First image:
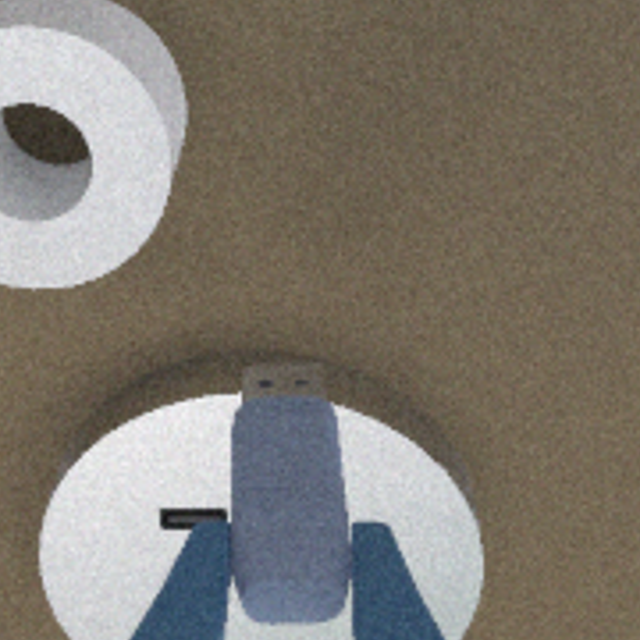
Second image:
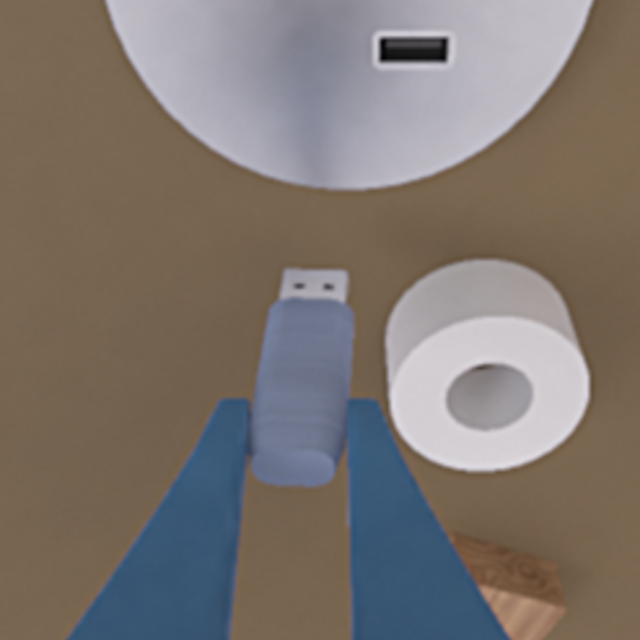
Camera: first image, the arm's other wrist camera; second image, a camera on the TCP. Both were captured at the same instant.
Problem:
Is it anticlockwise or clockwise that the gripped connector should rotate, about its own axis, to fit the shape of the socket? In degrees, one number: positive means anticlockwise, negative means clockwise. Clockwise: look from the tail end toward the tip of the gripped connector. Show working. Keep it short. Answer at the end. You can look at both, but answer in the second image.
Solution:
Across its tip, its midline runs from (284, 278) to (348, 280)
Matched to the socket, that would run from (284, 278) to (348, 280)
So it's rolled about 0°
So: 0

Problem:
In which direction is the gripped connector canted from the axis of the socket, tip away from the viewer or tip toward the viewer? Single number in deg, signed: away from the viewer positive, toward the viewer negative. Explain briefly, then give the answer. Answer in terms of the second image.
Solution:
If it were straight, the gripped connector would be seen about 33° from end-on
It's seen about 33° from end-on
Its tail end leans 33 - 33 = 0°
So: 0

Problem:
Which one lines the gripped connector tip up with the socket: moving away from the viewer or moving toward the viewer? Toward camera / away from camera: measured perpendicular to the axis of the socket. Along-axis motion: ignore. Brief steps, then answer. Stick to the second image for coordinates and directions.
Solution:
The second image: tip at (316, 279), socket at (413, 49)
The first image: tip at (282, 376), socket at (193, 519)
Let g be the gap along the axis, d the offset away from the second image's camera, and s the offset to the right in the second image
s ≈ -20.2 mm
In the second image it looks 36.4 mm out along the axis: 0.35 g + 0.92 d + 0.15 s = 36.4
In the first image it looks -23.3 mm out along the axis: 0.64 g - 0.75 d + 0.19 s = -23.3
Solving: g = 13.7 mm, d = 37.6 mm
So: toward

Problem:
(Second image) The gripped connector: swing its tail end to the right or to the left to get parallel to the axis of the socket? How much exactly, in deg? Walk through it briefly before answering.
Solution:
Tip at (316, 279)
50 mm back along its center line: (293, 465)
If it were straight, that would be at (312, 465)
The difference has a component of 19.6 px to the left
At about 6.79 px/mm, that's 19.6 / 6.79 = 2.9 mm
Its tail end leans asin(2.9 / 50) = 3° that way, so its tip points to the right
So: right, 3°

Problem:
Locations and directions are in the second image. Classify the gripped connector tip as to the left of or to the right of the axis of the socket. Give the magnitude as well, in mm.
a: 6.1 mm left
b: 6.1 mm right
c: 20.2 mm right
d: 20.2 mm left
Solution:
d

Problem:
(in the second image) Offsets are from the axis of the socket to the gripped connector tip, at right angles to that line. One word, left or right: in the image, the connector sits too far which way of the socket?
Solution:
left
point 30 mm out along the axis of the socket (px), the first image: (178, 636)
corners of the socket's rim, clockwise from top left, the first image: (158, 508), (227, 508), (228, 529), (160, 529)
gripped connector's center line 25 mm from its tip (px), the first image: (287, 474)
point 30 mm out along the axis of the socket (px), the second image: (427, 121)
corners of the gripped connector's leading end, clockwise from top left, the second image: (284, 268), (348, 270), (348, 290), (284, 288)
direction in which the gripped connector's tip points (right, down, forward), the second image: [0.06, -0.60, 0.80]
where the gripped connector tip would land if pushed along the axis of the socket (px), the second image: (317, 242)
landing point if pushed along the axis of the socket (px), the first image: (285, 331)

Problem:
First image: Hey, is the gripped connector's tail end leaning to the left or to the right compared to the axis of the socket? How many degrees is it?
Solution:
right, 3°

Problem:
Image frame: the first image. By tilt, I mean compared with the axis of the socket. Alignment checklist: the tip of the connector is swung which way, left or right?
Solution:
left
